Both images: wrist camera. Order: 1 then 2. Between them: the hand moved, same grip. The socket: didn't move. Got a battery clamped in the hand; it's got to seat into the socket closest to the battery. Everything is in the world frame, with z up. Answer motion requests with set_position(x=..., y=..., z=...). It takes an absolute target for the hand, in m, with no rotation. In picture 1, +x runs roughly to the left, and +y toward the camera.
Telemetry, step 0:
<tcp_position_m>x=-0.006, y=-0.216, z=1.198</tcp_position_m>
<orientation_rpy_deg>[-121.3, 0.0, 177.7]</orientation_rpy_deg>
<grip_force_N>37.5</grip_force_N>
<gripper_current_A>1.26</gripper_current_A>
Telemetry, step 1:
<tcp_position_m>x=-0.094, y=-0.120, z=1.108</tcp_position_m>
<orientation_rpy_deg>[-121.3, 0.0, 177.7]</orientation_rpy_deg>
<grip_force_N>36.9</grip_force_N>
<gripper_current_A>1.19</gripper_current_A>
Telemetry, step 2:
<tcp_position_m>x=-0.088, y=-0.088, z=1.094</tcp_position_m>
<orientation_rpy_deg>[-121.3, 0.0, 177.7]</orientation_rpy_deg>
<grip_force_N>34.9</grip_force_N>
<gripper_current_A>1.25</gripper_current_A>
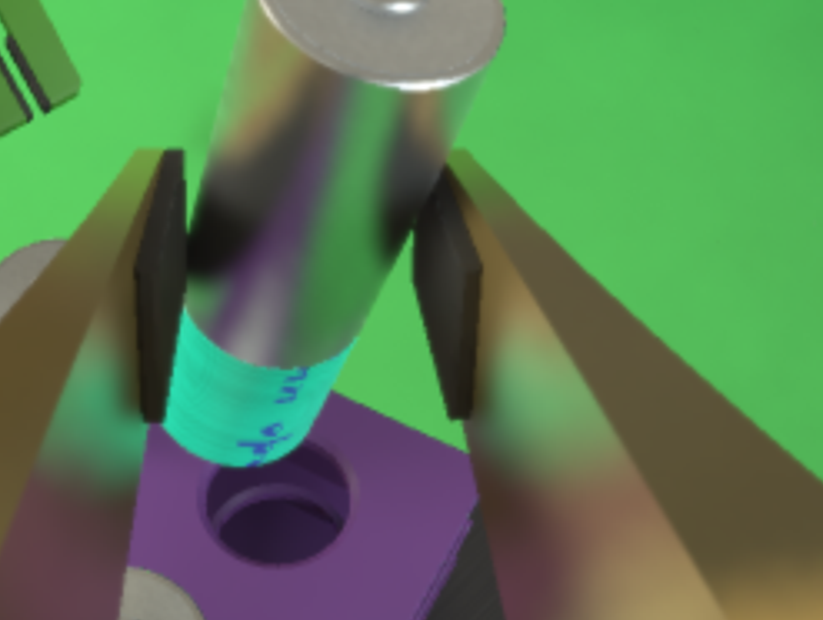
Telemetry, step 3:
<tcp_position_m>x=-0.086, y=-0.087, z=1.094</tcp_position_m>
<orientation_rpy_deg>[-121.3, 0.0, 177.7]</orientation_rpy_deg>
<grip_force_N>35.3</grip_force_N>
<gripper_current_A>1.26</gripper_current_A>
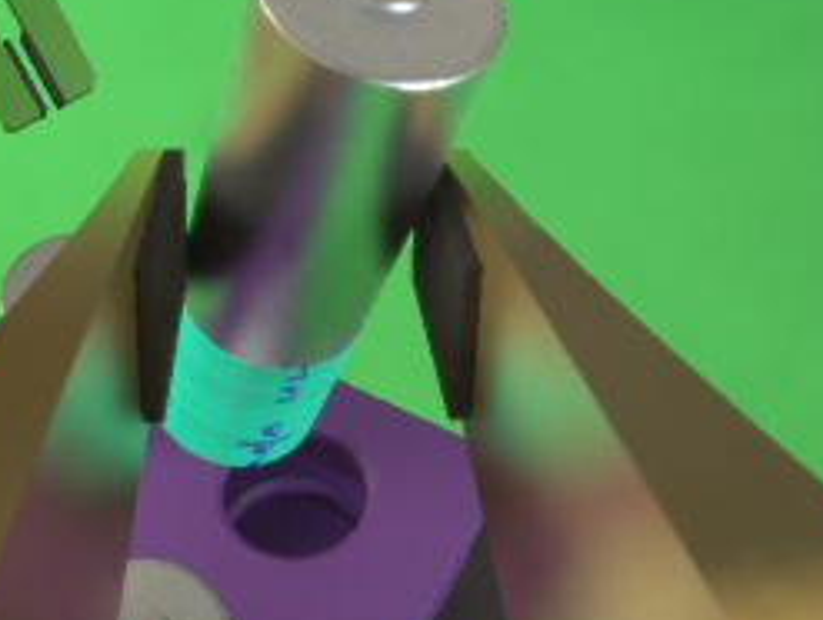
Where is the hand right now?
x=-0.086, y=-0.087, z=1.094
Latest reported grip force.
35.3 N
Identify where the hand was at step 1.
x=-0.094, y=-0.120, z=1.108
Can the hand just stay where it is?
set_position(x=-0.086, y=-0.087, z=1.094)
